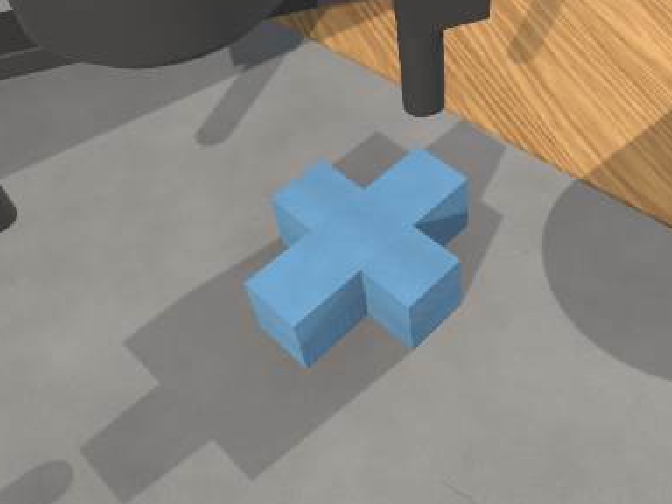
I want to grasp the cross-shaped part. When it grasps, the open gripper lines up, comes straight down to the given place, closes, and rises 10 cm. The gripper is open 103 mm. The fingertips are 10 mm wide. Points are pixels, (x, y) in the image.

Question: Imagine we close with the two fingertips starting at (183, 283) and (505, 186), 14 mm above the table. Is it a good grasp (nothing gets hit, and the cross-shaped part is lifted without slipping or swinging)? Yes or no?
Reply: Yes
